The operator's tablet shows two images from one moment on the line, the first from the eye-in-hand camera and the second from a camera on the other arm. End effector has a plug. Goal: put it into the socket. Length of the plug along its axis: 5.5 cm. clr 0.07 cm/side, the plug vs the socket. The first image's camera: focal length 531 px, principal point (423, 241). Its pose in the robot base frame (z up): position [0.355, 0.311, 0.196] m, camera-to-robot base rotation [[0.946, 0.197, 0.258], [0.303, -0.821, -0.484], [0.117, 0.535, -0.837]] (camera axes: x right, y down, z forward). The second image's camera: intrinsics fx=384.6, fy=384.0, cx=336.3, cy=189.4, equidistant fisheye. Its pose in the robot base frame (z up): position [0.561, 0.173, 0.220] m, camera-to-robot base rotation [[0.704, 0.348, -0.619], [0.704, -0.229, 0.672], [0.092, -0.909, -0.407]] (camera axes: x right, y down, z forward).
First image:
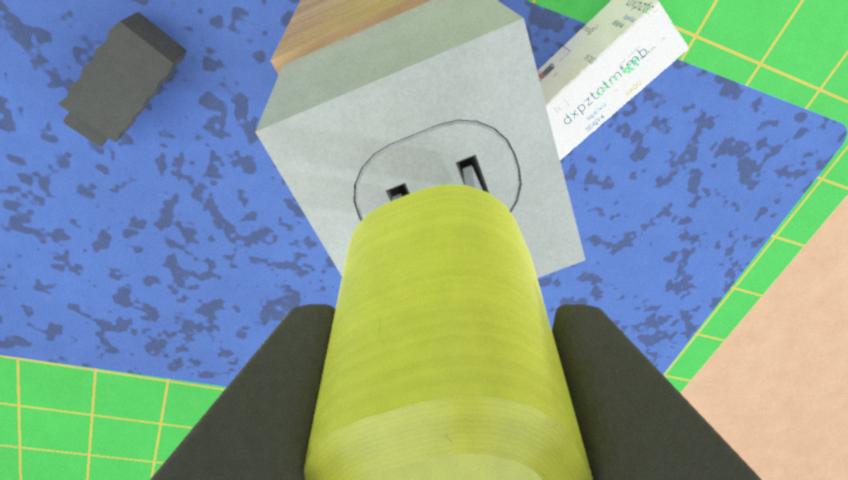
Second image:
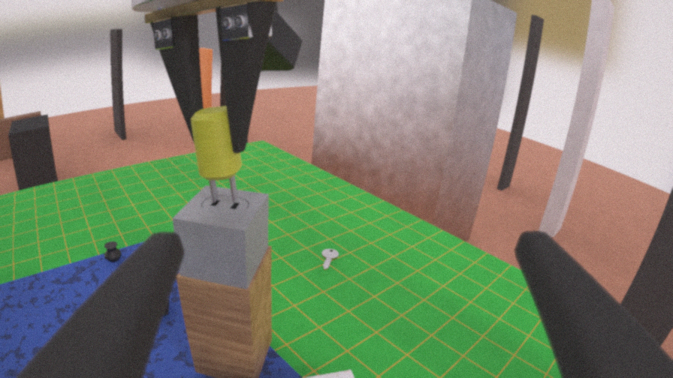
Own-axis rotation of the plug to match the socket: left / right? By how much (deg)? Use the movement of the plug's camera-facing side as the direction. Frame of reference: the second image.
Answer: 4 deg left
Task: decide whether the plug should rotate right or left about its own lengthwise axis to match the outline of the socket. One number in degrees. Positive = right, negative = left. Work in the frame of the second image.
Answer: -4
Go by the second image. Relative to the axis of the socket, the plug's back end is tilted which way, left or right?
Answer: Left
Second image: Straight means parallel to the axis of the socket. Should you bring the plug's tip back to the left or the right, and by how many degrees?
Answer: The left, 7°
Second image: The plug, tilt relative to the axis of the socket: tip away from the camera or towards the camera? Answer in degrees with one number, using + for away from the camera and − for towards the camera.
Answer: -3
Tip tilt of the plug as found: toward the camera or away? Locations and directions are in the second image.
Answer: As found, the tip is tilted 3° toward the camera.
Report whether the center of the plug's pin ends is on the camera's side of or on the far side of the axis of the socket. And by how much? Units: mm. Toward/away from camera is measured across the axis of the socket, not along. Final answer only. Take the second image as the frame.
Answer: 0.6 mm to the far side
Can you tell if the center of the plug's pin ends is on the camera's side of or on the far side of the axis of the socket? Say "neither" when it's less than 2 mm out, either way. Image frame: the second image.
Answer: neither
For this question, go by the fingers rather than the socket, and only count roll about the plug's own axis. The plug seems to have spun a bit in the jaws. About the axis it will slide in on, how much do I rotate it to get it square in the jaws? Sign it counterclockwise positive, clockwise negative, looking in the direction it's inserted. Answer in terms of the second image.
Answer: -24°
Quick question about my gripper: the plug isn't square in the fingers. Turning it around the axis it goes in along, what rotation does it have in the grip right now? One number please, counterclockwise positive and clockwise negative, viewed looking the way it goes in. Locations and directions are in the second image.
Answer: 24°
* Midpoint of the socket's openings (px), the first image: (438, 193)
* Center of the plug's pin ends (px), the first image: (438, 195)
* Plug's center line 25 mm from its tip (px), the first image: (443, 292)
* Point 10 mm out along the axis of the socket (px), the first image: (447, 222)
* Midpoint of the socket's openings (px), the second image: (225, 204)
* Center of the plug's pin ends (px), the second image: (225, 200)
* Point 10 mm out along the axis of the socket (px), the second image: (224, 189)
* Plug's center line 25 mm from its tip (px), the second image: (219, 161)
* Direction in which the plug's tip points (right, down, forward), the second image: [0.03, 0.92, 0.39]
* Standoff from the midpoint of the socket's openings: 2.0 mm
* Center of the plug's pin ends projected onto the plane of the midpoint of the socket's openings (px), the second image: (225, 203)
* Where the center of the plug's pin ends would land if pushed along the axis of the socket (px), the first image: (437, 190)
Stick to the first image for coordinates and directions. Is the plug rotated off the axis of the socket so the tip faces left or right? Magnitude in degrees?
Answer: 7 deg right
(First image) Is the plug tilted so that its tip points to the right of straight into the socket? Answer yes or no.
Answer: yes
